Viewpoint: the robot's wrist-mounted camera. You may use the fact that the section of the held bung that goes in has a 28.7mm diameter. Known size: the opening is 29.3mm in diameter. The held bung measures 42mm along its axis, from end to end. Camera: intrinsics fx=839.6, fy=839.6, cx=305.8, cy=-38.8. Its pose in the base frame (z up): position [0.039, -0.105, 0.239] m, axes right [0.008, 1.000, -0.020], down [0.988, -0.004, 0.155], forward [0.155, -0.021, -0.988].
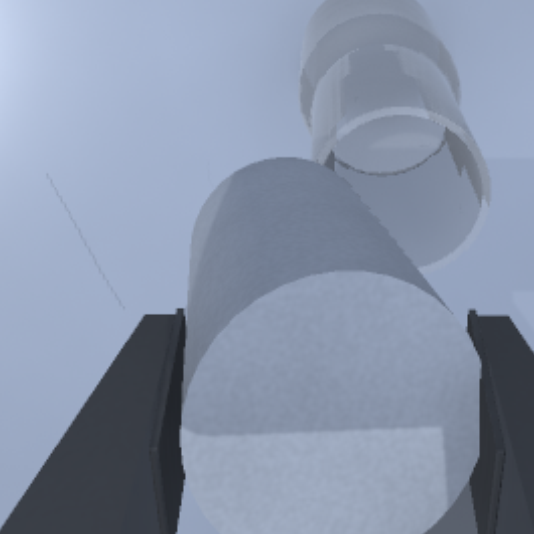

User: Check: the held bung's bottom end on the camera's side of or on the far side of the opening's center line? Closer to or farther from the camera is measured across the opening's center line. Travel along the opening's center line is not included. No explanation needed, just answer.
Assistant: camera's side
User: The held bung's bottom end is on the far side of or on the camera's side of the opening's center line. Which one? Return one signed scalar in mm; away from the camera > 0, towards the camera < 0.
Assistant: -5
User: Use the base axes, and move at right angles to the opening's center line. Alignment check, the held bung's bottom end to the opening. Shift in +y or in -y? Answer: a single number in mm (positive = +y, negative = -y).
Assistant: 20
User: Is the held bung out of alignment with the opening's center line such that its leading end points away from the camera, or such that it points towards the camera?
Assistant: away
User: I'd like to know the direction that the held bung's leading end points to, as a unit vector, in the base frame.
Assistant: [0.08, -0.18, -0.98]
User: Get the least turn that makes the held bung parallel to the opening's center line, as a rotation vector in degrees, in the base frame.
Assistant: [10, 5, 0]
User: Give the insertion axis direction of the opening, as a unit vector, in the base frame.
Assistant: [0.00, 0.00, -1.00]
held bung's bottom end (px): (281, 245)
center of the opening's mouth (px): (400, 193)
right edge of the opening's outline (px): (482, 189)
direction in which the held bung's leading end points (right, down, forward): [-0.16, -0.07, 0.98]
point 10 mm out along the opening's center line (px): (405, 219)
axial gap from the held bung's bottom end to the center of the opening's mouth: 27 mm
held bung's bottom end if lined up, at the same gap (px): (416, 270)
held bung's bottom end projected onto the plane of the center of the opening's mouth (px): (289, 172)
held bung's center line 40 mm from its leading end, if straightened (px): (261, 441)
